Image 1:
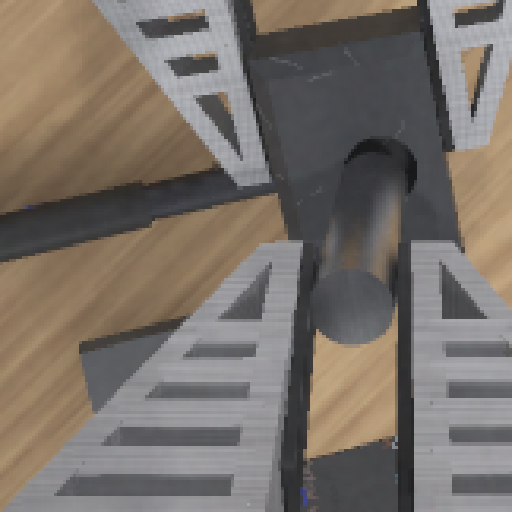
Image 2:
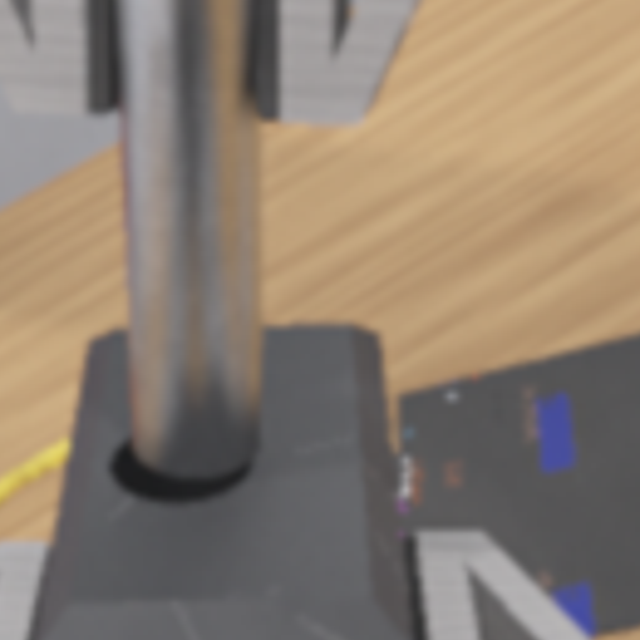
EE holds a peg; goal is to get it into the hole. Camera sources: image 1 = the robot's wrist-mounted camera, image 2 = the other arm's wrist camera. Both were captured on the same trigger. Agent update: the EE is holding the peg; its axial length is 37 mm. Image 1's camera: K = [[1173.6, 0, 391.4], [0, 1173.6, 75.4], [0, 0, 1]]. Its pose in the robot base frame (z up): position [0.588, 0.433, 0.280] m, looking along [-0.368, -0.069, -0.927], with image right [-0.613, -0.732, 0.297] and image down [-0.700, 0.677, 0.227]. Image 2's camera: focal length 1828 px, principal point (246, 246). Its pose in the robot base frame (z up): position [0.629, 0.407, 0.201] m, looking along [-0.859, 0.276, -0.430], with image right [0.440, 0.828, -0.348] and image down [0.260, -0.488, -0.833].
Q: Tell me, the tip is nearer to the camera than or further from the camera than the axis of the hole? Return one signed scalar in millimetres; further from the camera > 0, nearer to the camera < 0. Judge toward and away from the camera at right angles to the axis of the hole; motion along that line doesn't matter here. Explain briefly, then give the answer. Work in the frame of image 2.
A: Image 2: tip at (197, 438), hole at (181, 462)
Image 1: tip at (373, 183), hole at (380, 171)
Let g be the gap along the axis, d the offset away from image 2's camera, and s the offset to the right in image 2
s ≈ 1.3 mm
In image 2 it looks 1.5 mm out along the axis: 0.83 g + 0.55 d = 1.5
In image 1 it looks 1.7 mm out along the axis: 0.38 g + 0.88 d + 0.28 s = 1.7
Solving: g = 1.1 mm, d = 1.0 mm
Final answer: 1.0

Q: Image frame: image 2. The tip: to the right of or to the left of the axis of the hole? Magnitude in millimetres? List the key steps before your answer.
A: Tip at (197, 438), hole at (181, 462)
Gap along the axis ≈ 1.2 mm
Pushed straight in, it lands at (198, 453)
Its miss has a component of 18.0 px to the right
Scale that way ≈ 14.29 px/mm
Offset = 18.0 / 14.29 = 1.3 mm
Final answer: right, 1.3 mm

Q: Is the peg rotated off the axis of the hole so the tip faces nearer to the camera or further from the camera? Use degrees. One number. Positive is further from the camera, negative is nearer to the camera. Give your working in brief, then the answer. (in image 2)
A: Tip at (197, 438)
30 mm back along its center line: (189, 42)
If it were straight, that would be at (174, 34)
The difference has a component of 7.7 px nearer to the camera
At about 5.64 px/mm, that's 7.7 / 5.64 = 1.4 mm
Its tail end leans asin(1.4 / 30) = 3° that way, so its tip points further from the camera
Final answer: 3
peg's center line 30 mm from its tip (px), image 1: (356, 280)
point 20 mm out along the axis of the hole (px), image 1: (377, 235)
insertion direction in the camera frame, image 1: [0.01, -0.31, 0.95]
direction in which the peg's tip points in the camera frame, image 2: [0.00, 0.87, 0.49]
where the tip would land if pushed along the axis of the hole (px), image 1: (373, 180)
